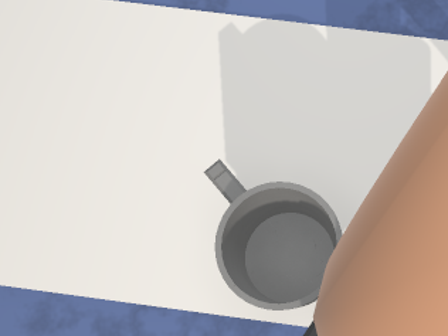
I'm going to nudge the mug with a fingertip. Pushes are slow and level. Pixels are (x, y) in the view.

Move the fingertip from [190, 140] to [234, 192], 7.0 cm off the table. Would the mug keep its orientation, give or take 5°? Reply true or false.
true
